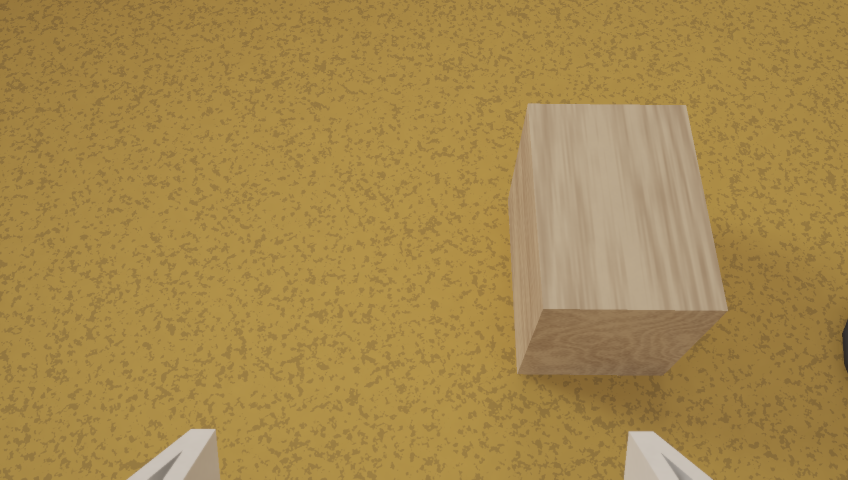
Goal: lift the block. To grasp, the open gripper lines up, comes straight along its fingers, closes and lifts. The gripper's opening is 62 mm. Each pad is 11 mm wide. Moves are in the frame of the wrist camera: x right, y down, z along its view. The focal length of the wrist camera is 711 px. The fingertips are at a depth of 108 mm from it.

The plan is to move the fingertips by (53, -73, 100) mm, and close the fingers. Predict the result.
The fingers miss it, and close on air.

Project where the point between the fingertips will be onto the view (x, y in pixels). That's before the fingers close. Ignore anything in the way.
(605, 105)

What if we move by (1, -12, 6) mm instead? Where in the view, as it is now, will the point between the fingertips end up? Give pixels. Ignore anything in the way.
(427, 376)

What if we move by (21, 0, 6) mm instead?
(553, 448)
